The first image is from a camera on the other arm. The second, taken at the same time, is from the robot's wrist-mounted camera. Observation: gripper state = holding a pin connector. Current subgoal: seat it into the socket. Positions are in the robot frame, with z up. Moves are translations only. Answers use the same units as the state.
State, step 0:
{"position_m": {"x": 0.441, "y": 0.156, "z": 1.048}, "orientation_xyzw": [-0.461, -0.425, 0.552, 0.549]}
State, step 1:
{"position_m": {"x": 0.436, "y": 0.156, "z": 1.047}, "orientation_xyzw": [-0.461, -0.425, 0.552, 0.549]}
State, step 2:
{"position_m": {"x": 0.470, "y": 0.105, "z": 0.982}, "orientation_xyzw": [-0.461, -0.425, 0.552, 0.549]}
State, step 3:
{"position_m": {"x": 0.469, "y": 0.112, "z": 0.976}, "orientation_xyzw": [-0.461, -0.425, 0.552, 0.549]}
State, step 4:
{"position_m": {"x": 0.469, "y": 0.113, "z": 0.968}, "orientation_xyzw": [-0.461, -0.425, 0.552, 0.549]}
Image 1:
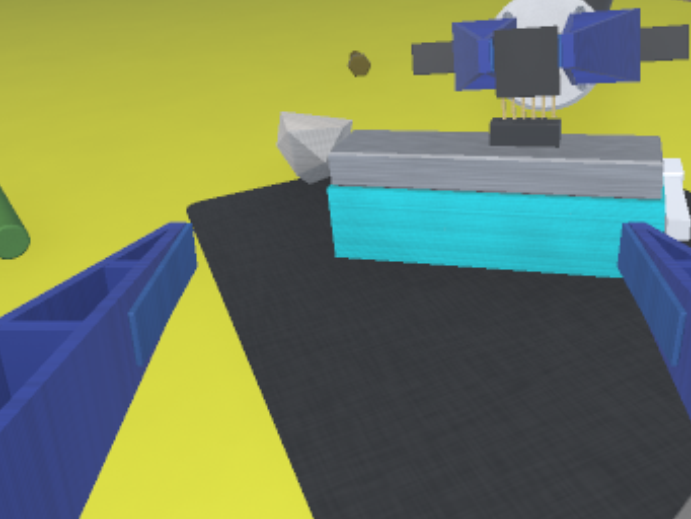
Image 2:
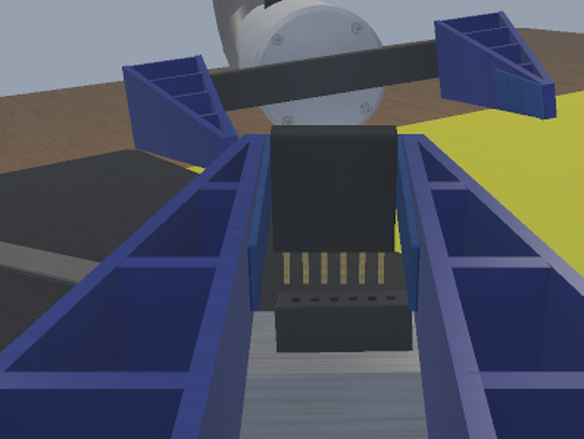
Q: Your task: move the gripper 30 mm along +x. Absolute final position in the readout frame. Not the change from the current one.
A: {"x": 0.499, "y": 0.113, "z": 0.968}
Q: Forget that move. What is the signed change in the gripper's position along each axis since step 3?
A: {"x": 0.000, "y": 0.001, "z": -0.008}
